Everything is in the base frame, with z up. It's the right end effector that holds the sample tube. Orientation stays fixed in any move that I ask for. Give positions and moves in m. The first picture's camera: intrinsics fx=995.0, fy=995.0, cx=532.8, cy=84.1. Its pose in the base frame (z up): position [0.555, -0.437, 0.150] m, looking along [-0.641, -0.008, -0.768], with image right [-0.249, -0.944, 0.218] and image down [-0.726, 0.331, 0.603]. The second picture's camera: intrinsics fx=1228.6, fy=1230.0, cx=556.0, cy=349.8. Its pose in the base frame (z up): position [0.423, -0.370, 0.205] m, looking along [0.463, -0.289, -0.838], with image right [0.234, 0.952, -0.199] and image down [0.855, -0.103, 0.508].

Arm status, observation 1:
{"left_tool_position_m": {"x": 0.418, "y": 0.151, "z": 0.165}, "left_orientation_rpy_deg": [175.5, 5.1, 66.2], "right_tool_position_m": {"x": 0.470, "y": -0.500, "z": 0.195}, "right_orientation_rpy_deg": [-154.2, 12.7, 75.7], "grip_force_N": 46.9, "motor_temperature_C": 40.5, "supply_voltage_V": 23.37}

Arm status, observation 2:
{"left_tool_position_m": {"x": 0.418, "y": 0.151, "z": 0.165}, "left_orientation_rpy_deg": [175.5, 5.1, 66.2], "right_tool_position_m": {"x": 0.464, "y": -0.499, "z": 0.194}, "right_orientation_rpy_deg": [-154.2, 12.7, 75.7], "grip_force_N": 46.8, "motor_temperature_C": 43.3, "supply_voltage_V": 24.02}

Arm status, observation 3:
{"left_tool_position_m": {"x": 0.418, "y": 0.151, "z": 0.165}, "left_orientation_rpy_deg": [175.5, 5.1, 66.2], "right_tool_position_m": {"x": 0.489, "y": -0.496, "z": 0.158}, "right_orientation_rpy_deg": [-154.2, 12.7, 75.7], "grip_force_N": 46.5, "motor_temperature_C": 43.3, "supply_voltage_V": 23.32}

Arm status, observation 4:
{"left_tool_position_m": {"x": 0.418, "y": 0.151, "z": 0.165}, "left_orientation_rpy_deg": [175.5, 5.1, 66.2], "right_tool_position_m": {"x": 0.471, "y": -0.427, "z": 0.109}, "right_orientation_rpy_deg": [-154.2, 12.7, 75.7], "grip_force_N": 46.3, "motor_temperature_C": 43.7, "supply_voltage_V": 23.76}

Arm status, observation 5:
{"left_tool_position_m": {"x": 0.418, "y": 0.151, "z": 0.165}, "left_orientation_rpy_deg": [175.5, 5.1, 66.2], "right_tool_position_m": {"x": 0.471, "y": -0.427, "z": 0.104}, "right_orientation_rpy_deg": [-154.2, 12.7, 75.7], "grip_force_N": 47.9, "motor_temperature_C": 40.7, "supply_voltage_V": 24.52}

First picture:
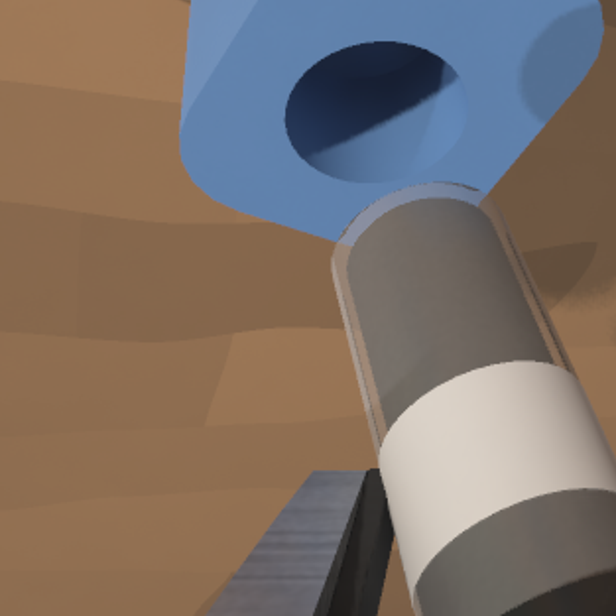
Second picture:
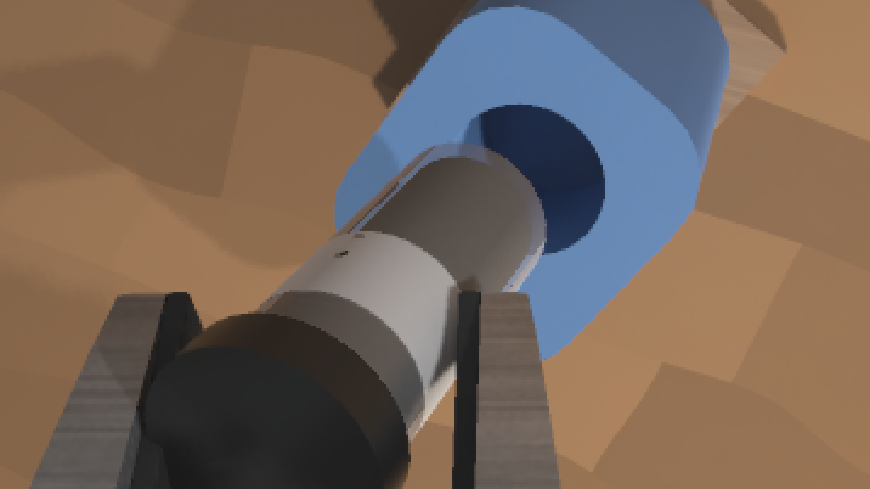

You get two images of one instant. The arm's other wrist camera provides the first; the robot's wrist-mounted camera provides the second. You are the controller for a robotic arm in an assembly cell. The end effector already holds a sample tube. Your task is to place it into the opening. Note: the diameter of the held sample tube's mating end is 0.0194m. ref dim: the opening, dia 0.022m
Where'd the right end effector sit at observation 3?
{"x": 0.489, "y": -0.496, "z": 0.158}
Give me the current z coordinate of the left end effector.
0.165 m
